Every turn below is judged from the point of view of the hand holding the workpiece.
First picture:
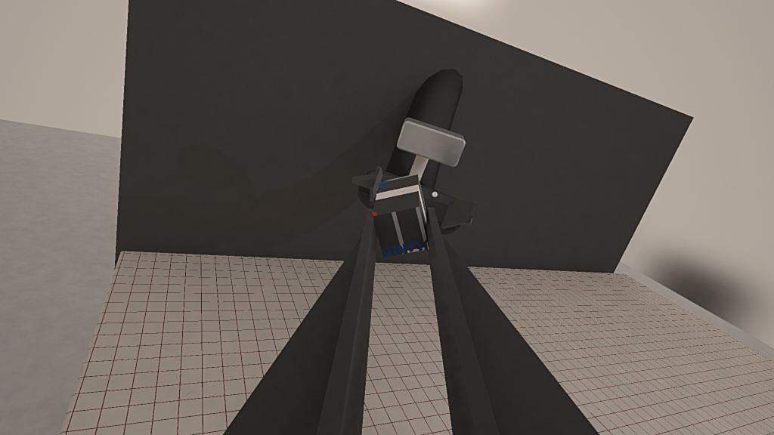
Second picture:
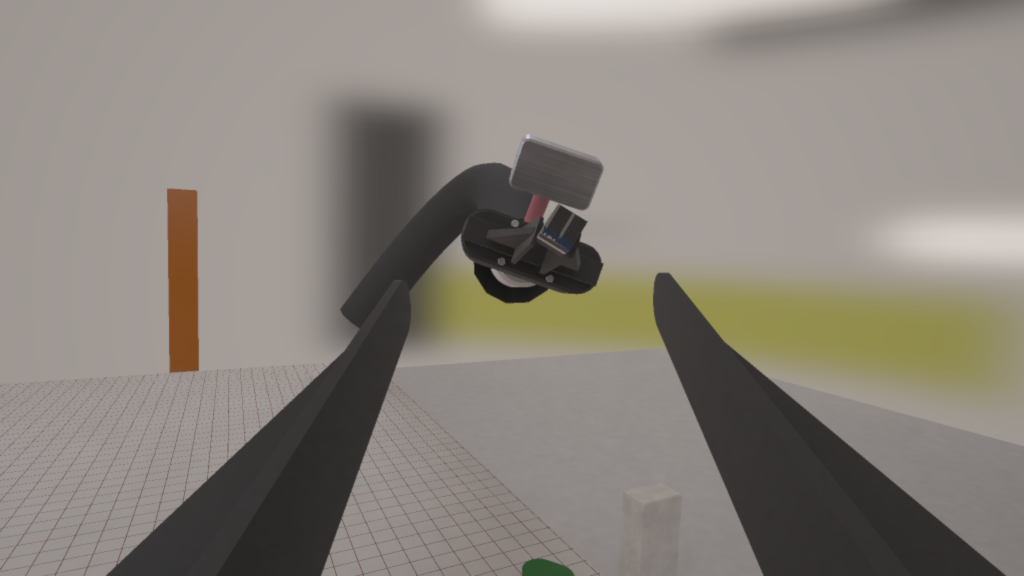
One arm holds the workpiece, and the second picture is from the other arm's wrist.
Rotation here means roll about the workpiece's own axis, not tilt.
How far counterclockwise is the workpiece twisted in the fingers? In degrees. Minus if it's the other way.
12
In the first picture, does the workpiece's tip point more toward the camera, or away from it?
Away
